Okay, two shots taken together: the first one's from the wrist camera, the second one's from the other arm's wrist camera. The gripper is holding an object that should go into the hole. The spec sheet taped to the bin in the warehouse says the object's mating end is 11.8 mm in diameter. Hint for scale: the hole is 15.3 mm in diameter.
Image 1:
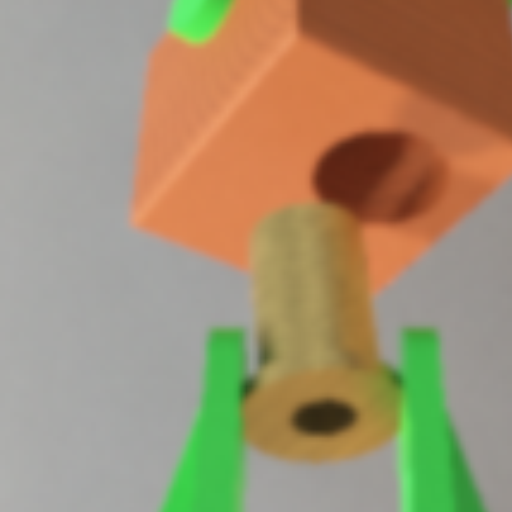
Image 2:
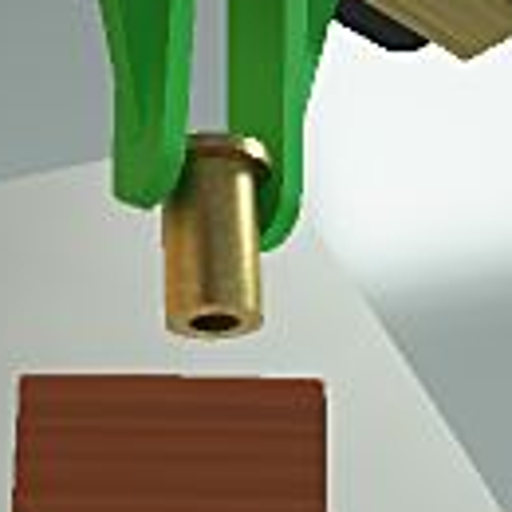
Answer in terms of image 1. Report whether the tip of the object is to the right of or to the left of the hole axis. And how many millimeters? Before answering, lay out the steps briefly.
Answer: Tip at (306, 241), hole at (381, 179)
Gap along the axis ≈ 11.9 mm
Pushed straight in, it lands at (305, 159)
Its miss has a component of 75.1 px to the left
Scale that way ≈ 9.24 px/mm
Offset = 75.1 / 9.24 = 8.1 mm
=> Left, 8.1 mm
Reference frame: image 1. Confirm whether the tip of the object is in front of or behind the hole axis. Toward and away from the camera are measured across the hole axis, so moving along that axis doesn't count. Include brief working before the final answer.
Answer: Image 1: tip at (306, 241), hole at (381, 179)
Image 2: tip at (214, 323), hole at (138, 411)
Let g be the gap along the axis, d the offset away from image 1's camera, and s the offset to the right in image 1
s ≈ -8.1 mm
In image 1 it looks 5.9 mm out along the axis: 0.72 g + 0.69 d + 0.03 s = 5.9
In image 2 it looks 10.8 mm out along the axis: 0.95 g - 0.26 d + 0.18 s = 10.8
Solving: g = 11.9 mm, d = -3.5 mm
=> In front
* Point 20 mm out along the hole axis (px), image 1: (390, 322)
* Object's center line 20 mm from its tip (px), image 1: (322, 403)
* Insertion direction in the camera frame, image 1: [-0.02, -0.83, 0.56]
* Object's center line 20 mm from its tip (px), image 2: (207, 175)
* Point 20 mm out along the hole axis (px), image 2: (143, 253)
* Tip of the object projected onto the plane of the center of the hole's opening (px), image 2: (214, 418)
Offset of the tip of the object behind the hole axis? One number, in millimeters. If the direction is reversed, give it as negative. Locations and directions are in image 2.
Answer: 2.0
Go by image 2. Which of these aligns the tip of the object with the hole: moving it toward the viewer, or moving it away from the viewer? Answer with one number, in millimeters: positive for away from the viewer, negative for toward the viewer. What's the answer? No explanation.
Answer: -2.0
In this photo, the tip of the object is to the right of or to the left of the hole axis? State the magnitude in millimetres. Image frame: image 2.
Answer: Right, 8.6 mm
